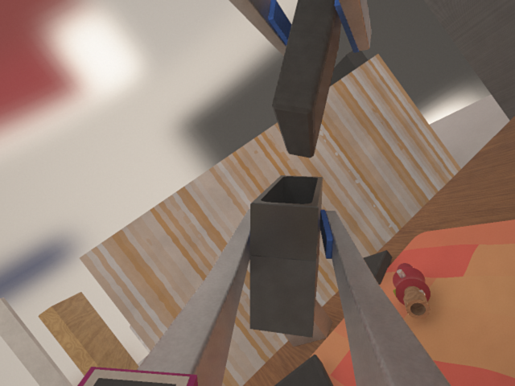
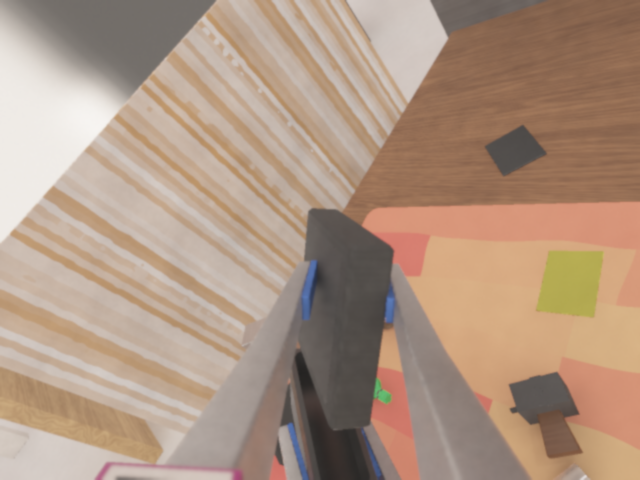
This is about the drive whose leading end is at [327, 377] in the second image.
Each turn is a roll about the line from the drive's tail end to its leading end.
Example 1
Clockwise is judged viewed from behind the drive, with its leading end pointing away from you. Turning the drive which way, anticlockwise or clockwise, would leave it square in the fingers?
clockwise
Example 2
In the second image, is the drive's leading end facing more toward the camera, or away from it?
away
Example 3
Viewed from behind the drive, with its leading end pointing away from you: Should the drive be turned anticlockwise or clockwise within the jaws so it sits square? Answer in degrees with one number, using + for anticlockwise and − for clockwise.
-18
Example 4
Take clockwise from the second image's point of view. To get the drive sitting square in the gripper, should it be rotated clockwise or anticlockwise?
clockwise
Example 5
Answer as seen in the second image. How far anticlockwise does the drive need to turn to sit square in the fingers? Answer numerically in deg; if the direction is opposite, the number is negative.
-18
